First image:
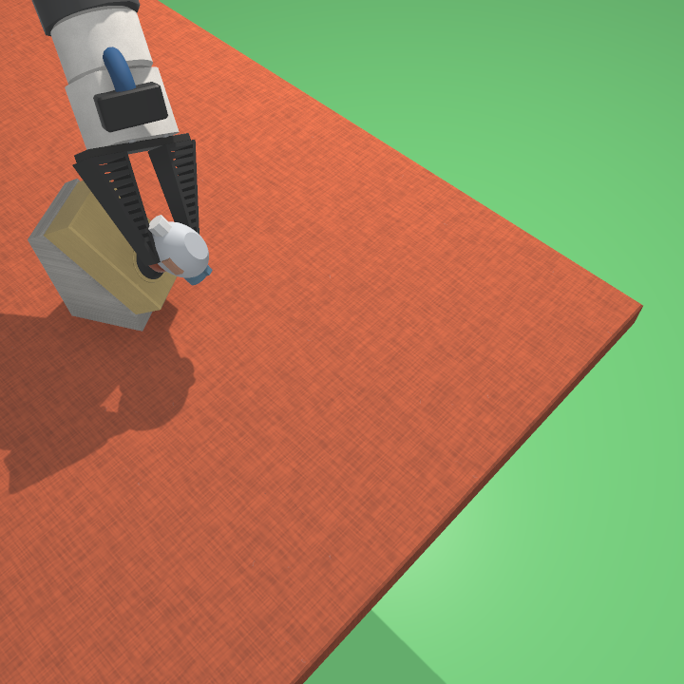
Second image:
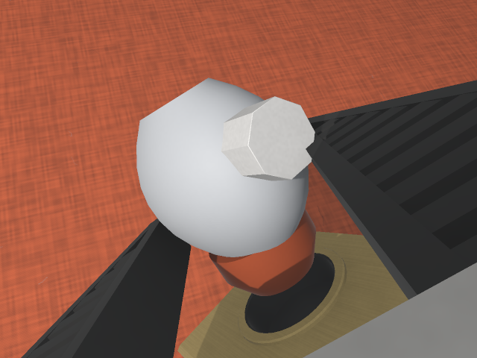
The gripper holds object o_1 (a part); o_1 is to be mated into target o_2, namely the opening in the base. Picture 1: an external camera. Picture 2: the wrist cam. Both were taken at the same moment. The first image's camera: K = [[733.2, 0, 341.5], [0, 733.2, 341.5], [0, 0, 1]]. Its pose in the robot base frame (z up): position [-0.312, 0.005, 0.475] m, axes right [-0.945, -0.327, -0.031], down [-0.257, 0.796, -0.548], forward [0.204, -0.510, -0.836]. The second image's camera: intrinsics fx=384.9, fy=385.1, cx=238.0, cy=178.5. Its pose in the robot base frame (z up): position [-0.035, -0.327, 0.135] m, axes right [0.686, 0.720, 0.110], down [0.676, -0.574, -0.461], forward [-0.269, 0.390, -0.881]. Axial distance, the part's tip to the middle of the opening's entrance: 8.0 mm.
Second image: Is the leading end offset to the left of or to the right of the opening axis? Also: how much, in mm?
right, 1.8 mm
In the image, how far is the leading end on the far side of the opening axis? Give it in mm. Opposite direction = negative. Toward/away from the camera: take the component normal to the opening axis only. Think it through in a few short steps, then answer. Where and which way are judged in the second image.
The second image: leading end at (281, 269), opening at (287, 289)
The first image: leading end at (154, 256), opening at (151, 261)
Let g be the gap along the axis, d the offset away from the second image's camera, and s the offset to the right in the second image
s ≈ 1.8 mm
In the second image it looks 5.0 mm out along the axis: 0.86 g + 0.52 d = 5.0
In the first image it looks -2.9 mm across the axis (down is positive): 0.96 d + 0.3 s = -2.9
Solving: g = 8.0 mm, d = -3.6 mm
So: -3.6
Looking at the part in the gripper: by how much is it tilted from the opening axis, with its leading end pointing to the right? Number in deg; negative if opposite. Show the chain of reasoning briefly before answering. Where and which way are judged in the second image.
Leading end at (281, 269)
50 mm back along its center line: (176, 104)
If it were straight, that would be at (163, 112)
The difference has a component of 14.6 px to the right
At about 4.34 px/mm, that's 14.6 / 4.34 = 3.4 mm
Its tail end leans asin(3.4 / 50) = 4° that way, so its leading end points to the left
So: -4
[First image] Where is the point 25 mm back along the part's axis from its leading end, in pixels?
(174, 251)
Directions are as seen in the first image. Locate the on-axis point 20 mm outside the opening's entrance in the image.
(168, 256)
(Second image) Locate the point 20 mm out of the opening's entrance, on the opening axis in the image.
(247, 235)
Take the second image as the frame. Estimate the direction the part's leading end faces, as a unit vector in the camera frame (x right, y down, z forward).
[0.51, 0.82, 0.26]
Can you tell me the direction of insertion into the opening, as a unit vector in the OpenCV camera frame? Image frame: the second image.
[0.57, 0.78, 0.24]
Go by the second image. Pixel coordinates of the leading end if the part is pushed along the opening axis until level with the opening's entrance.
(297, 291)
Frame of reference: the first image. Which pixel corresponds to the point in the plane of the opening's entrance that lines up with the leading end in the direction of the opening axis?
(147, 258)
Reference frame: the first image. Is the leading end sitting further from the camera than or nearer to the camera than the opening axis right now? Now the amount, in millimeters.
nearer, 2.8 mm
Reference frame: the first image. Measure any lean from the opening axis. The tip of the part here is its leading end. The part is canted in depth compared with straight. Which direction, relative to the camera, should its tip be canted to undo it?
Toward the camera
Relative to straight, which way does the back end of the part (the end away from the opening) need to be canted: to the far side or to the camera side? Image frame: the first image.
Far side
